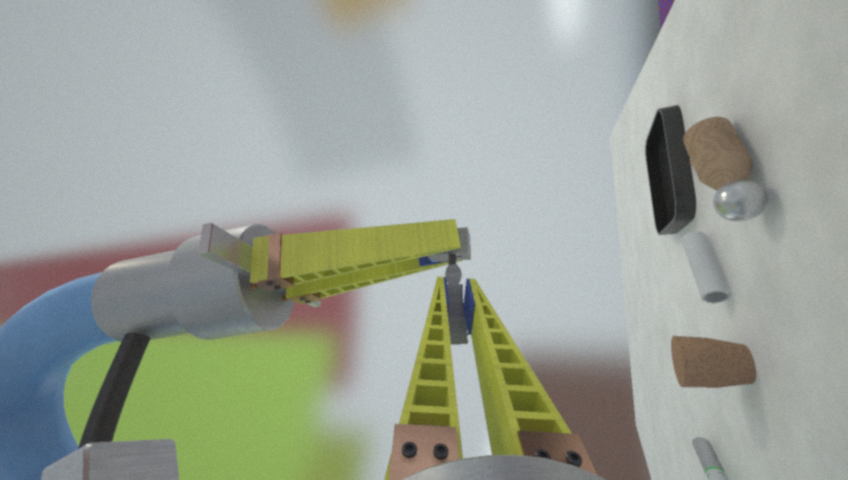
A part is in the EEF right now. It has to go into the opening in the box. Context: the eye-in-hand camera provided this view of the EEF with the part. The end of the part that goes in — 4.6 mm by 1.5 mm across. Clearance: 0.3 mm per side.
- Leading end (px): [452, 253]
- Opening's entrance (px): [457, 256]
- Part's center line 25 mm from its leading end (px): [454, 296]
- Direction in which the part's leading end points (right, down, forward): [-0.02, -0.94, 0.35]
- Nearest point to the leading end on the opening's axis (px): [457, 258]
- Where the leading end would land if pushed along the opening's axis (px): [452, 252]
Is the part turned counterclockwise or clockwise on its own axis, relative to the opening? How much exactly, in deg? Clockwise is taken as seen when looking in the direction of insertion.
Unclear from this view: somewhere between 26° clockwise and 33° counterclockwise. I'd look again from closer, or from another side.
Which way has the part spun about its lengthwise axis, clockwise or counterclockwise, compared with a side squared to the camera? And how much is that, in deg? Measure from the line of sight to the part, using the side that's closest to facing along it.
Hard to tell from this view: probably between 20° clockwise and 39° counterclockwise. I'd look again from closer, or from another side.
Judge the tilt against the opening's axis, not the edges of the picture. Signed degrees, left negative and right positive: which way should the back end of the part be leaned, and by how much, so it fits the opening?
-2°
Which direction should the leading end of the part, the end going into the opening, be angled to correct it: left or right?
right
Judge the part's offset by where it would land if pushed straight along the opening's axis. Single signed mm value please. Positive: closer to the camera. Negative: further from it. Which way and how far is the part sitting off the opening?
7.5
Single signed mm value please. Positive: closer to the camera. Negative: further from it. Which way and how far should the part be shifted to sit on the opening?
-7.5
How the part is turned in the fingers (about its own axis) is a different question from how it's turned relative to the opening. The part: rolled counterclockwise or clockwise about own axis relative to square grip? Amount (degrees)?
Can't tell exactly from this view: probably between 20° clockwise and 38° counterclockwise. A closer look or another angle would help.
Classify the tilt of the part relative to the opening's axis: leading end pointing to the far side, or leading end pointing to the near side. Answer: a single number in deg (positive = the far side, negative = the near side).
-2
